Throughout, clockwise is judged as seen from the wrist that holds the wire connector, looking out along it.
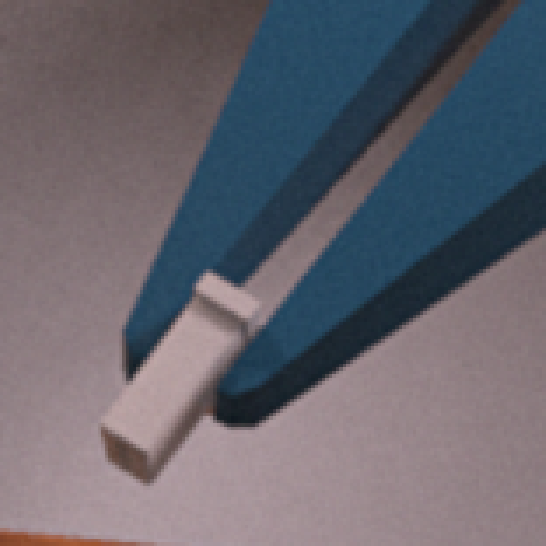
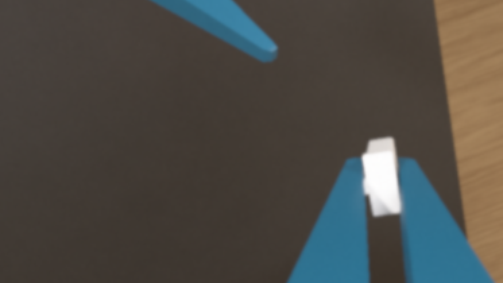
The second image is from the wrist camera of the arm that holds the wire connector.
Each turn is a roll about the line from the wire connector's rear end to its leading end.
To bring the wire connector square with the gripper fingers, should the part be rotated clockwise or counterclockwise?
Clockwise
